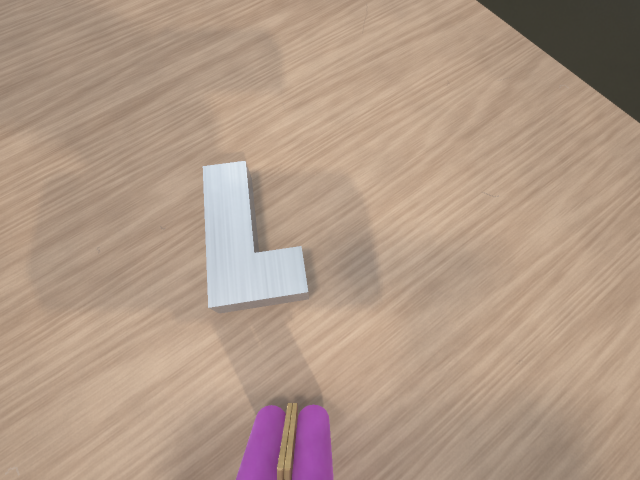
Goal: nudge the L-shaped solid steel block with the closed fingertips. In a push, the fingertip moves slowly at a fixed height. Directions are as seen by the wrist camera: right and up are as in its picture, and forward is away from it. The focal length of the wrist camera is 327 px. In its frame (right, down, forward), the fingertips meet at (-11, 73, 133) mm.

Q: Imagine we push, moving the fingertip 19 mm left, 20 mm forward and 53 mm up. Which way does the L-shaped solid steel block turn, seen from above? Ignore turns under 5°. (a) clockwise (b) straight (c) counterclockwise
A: b

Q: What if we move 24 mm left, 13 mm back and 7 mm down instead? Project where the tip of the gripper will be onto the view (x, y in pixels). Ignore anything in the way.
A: (223, 460)
